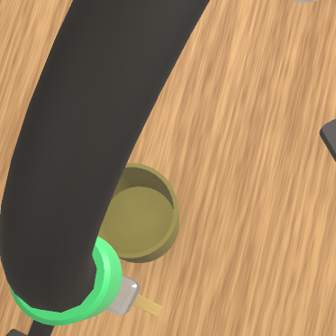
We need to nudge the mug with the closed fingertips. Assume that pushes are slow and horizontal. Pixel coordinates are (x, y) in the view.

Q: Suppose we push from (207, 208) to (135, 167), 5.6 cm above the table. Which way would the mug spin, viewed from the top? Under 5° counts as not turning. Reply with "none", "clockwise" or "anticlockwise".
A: anticlockwise
